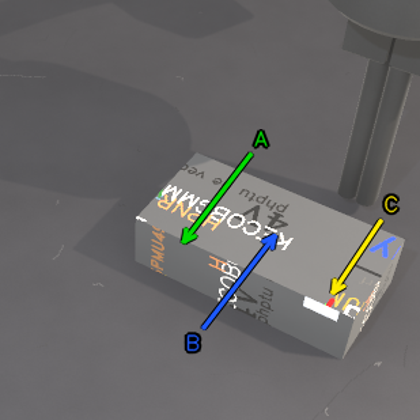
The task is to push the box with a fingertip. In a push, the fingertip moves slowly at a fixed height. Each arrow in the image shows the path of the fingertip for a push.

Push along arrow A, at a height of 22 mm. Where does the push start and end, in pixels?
From [250, 154] to [184, 241]

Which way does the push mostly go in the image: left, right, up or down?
down

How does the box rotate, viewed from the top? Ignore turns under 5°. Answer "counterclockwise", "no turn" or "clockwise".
counterclockwise
